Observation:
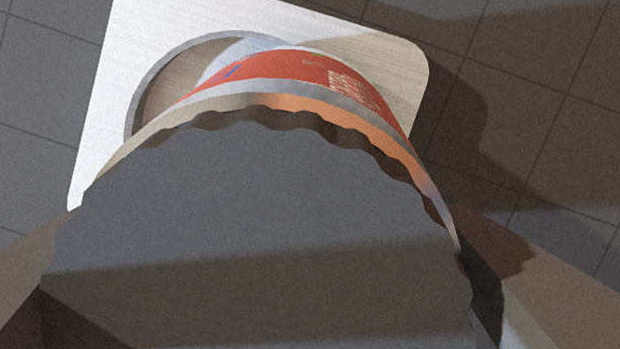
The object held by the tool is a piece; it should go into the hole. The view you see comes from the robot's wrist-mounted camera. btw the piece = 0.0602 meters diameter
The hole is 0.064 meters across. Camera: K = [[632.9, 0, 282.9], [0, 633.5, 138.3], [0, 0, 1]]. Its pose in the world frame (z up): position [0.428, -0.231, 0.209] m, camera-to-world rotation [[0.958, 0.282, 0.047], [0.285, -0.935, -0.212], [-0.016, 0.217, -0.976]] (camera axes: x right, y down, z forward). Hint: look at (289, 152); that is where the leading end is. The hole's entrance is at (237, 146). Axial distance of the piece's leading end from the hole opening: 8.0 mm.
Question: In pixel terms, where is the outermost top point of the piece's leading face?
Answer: (290, 52)
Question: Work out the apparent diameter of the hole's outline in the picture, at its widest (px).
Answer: 217 px
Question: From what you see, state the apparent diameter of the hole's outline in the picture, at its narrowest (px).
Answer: 209 px
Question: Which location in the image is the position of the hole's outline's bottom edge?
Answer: (239, 248)
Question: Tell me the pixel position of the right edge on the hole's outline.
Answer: (346, 147)
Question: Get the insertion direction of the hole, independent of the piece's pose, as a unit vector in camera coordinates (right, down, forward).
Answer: [0.02, -0.22, 0.98]
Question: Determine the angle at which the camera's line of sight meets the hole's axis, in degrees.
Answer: 14°
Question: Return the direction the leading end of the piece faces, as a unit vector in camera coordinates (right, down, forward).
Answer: [0.06, -0.22, 0.97]
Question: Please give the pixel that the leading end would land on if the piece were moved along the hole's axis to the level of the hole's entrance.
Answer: (290, 146)
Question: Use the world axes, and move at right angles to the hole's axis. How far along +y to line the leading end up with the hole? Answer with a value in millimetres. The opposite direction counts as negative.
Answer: -4.6
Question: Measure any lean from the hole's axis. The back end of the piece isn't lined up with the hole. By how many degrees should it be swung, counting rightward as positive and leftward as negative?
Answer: +2°
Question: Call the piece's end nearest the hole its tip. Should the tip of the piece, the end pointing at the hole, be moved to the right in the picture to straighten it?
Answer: No
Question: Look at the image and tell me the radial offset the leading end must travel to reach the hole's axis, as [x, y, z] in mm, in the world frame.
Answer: [-14.7, -4.6, 0.0]
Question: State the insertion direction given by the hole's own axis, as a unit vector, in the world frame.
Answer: [0.00, 0.00, -1.00]
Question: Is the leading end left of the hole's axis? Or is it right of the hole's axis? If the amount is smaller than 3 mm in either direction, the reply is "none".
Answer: Right
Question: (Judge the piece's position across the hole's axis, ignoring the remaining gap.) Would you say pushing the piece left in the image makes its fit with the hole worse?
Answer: No
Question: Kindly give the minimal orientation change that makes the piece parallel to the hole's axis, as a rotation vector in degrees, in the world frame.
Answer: [-1, 2, 0]
